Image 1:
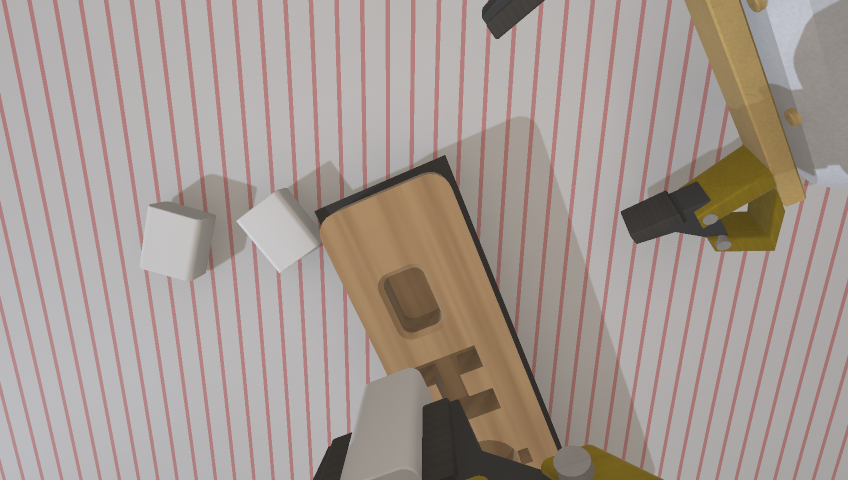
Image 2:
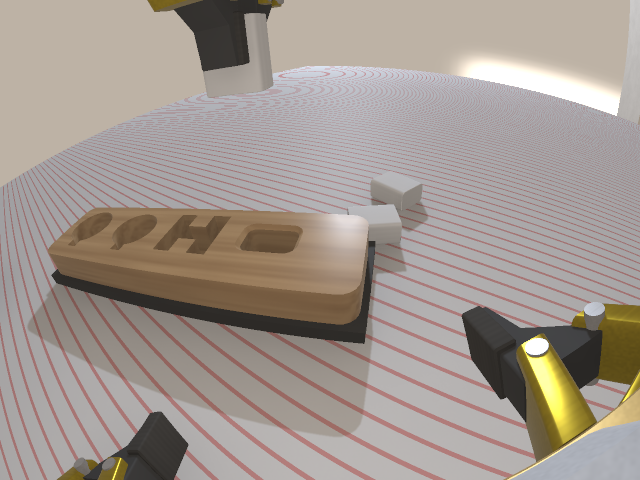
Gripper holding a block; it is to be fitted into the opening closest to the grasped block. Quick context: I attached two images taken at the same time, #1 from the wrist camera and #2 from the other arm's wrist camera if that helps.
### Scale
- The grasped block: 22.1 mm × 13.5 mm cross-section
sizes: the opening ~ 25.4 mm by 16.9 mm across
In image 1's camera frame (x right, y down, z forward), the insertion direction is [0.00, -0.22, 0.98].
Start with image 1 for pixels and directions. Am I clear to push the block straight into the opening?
Yes. It's lined up and straight, so push it straight in.

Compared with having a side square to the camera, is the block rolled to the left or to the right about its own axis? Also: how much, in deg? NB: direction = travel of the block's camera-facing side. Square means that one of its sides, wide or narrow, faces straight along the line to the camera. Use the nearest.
26.5 degrees left
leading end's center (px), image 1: (408, 415)
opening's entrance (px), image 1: (412, 302)
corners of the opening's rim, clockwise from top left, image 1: (379, 282), (420, 265), (445, 322), (405, 338)
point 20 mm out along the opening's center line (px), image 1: (411, 325)
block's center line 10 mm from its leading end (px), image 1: (406, 449)
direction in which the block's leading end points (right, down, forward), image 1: [0.00, -0.22, 0.98]
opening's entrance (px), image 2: (268, 237)
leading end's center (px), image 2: (240, 91)
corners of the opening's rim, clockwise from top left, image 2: (249, 225), (300, 228), (290, 251), (236, 246)
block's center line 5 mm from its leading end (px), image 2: (238, 77)
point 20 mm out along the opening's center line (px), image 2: (261, 198)
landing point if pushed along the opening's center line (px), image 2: (266, 238)
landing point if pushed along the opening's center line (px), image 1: (415, 303)

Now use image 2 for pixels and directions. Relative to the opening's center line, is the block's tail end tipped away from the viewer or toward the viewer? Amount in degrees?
0.0 degrees

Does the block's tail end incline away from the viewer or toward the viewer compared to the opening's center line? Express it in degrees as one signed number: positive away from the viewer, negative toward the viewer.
0.0
